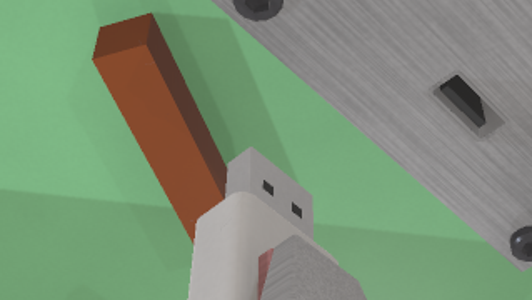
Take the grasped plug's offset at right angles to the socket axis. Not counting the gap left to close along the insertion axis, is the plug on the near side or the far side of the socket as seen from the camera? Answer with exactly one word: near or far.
near
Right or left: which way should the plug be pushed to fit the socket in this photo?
It should be pushed to the right.
